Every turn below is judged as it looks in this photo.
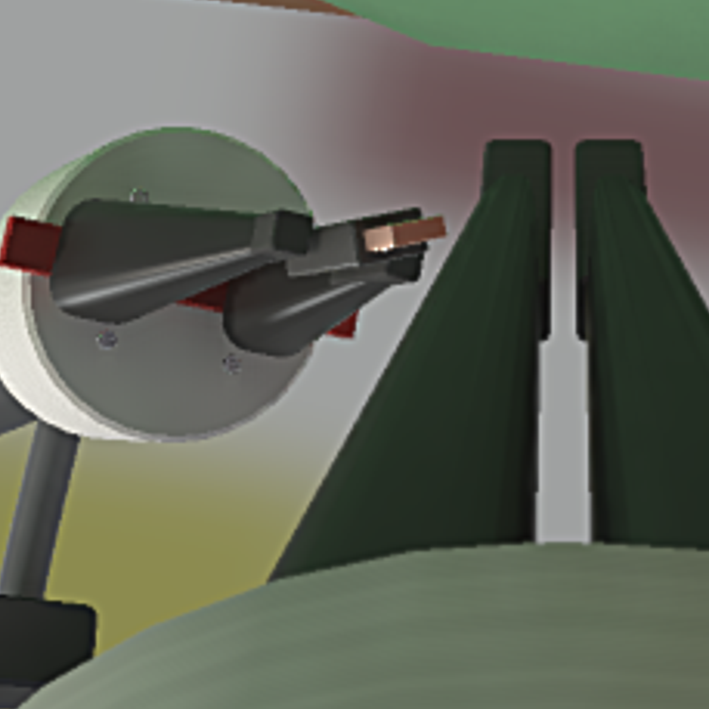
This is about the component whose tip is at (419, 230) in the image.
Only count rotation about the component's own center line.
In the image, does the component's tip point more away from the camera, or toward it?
toward
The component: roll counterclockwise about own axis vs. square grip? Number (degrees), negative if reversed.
+23.1
